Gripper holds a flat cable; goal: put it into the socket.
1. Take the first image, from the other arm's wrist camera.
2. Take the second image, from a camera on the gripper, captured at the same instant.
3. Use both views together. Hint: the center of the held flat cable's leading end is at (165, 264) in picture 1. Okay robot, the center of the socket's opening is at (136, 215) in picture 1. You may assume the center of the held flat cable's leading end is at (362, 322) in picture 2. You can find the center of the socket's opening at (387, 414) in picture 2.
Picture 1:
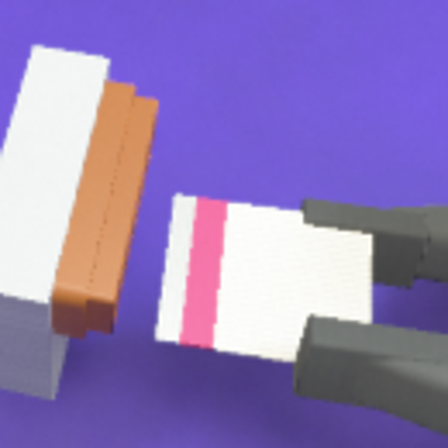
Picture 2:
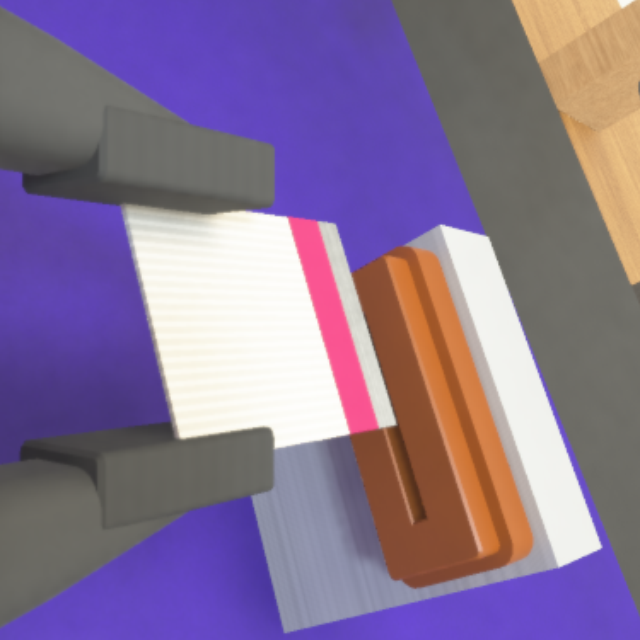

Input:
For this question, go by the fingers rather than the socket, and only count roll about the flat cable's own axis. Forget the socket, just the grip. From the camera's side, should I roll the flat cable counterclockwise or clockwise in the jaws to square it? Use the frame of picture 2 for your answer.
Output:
clockwise
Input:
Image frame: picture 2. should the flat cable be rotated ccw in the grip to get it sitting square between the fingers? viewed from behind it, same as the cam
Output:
no
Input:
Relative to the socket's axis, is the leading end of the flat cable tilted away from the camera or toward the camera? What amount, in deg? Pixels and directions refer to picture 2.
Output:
Away, 1°
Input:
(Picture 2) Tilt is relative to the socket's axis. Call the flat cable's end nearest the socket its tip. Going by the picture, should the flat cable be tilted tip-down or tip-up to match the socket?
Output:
tip-down
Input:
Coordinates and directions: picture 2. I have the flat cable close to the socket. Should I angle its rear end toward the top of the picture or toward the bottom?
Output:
Top
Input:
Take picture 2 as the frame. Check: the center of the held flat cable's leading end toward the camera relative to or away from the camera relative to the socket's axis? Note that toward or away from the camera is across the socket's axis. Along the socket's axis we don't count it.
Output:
Toward
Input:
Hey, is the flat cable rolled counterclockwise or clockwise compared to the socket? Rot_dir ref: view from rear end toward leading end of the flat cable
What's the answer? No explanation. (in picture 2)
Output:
Clockwise
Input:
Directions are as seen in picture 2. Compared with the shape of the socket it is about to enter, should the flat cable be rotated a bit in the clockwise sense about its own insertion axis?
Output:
No
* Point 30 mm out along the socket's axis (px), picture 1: (293, 245)
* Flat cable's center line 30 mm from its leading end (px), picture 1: (334, 290)
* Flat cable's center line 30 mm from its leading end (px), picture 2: (196, 323)
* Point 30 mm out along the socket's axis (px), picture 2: (234, 426)
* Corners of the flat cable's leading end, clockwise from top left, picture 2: (330, 228), (335, 224), (396, 423), (389, 426)
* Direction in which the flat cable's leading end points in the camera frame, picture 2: [0.62, 0.01, 0.79]
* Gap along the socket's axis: 7.4 mm
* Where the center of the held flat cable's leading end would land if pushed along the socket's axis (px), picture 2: (393, 324)
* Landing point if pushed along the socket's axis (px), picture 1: (125, 256)
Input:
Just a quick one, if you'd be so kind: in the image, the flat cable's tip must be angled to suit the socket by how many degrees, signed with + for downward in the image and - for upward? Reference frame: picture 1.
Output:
-3°
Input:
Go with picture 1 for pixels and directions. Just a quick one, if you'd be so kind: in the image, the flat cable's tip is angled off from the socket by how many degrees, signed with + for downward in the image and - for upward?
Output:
+3°
